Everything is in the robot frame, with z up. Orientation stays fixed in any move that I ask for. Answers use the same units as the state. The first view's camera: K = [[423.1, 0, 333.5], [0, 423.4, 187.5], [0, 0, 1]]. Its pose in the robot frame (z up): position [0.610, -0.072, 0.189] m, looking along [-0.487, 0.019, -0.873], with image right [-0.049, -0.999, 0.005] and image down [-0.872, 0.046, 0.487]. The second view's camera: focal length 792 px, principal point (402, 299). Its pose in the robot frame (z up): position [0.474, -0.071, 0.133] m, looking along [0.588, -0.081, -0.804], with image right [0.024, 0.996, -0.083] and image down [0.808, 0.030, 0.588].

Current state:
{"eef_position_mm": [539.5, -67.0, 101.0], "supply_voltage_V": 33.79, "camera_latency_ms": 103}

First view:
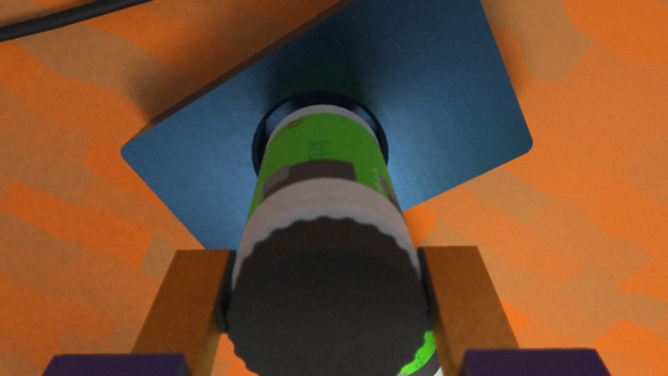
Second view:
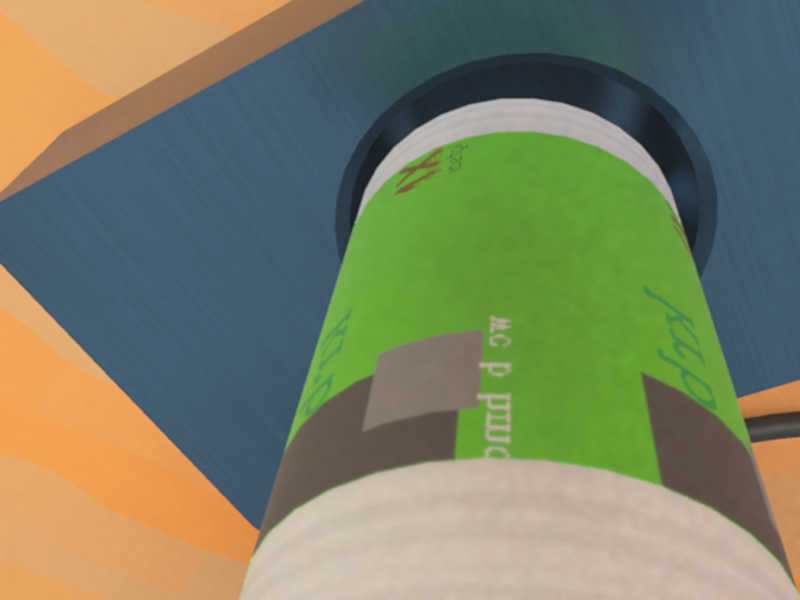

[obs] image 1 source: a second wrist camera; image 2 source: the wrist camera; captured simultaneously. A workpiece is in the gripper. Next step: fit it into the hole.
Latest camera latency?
103 ms
